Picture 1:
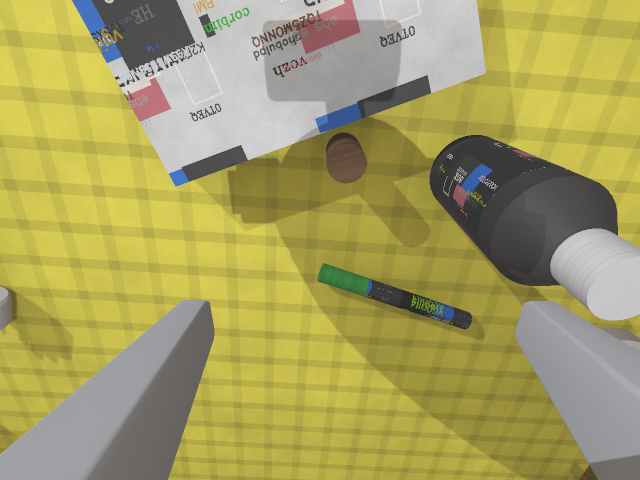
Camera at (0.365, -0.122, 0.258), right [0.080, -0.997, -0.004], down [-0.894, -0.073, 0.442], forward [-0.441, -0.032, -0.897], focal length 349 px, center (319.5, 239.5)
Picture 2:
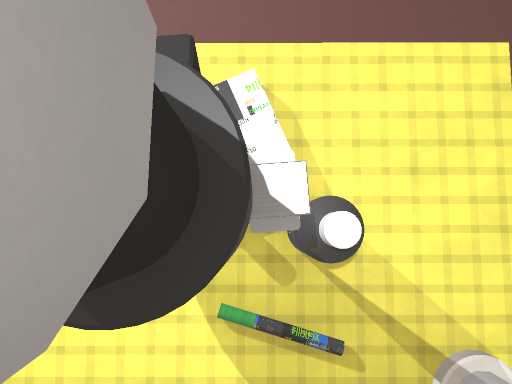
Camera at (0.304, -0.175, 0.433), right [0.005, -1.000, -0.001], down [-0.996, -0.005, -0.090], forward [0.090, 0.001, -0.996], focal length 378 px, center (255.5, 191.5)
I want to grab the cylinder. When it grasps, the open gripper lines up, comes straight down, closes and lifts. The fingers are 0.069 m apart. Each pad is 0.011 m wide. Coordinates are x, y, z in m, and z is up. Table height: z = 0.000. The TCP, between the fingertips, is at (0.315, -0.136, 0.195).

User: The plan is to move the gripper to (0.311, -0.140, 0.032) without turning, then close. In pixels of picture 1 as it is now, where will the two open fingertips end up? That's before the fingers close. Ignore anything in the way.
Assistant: (288, 162) and (394, 162)

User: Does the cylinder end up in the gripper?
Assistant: Yes

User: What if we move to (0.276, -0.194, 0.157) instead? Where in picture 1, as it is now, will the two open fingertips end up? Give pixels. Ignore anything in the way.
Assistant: (399, 344) and (581, 344)

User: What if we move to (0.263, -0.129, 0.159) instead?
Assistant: (226, 363) and (406, 364)
